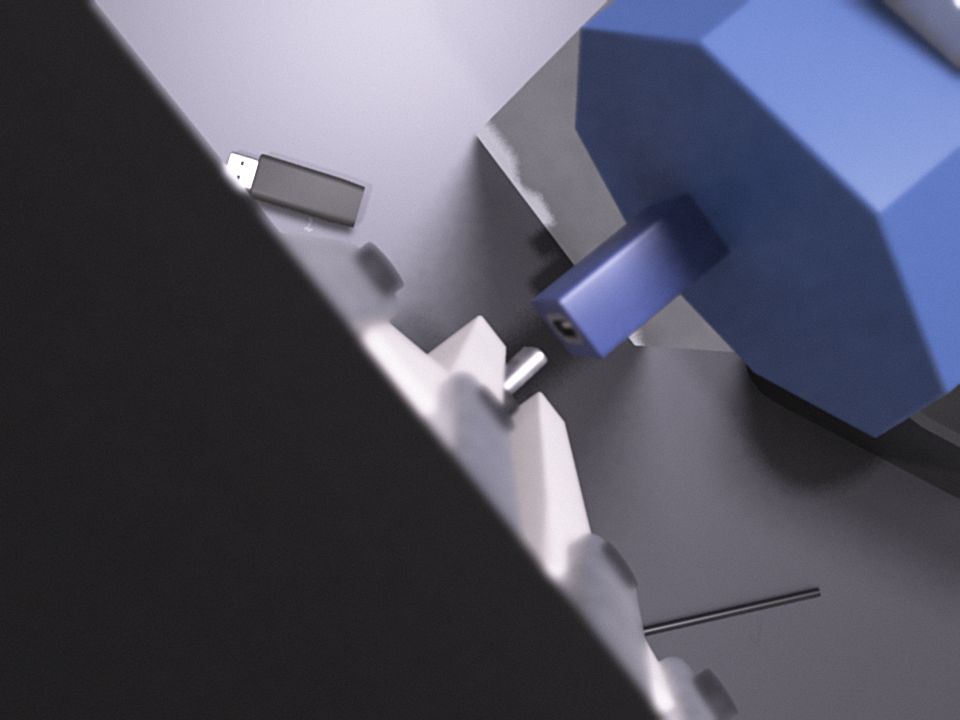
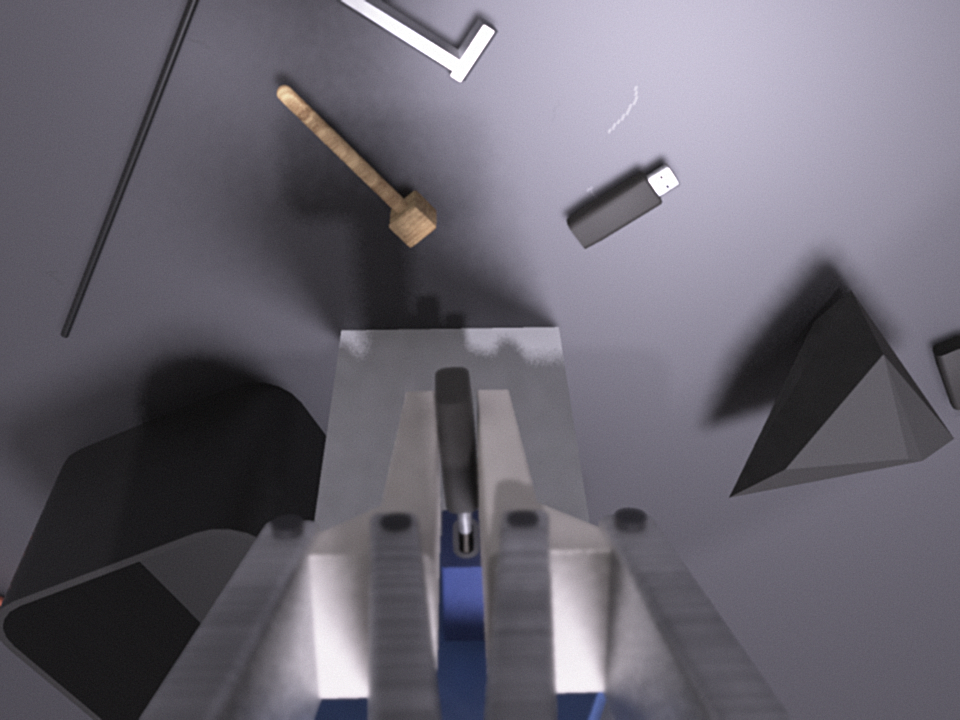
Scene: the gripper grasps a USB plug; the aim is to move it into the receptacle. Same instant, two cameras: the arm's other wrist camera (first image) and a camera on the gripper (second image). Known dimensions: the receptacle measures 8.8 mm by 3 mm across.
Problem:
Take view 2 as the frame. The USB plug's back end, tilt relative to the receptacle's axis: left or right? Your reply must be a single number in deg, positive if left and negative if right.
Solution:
3

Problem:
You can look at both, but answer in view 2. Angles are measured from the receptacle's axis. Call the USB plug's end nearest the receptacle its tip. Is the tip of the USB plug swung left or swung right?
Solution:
It's swung right.

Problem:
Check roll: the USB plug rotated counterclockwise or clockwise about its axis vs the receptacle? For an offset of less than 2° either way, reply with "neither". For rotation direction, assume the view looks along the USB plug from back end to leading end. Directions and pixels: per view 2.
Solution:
neither
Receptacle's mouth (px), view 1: (564, 328)
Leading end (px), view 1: (536, 353)
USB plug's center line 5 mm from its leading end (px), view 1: (509, 377)
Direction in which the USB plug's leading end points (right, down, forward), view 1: [0.73, -0.67, 0.12]
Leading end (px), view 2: (465, 519)
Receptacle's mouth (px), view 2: (466, 537)
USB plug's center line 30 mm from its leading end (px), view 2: (453, 401)
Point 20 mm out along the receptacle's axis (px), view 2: (465, 463)
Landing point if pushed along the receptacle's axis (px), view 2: (465, 537)
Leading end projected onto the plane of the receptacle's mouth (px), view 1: (565, 329)

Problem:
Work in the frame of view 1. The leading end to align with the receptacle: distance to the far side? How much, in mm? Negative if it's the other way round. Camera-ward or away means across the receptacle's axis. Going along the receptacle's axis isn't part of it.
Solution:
0
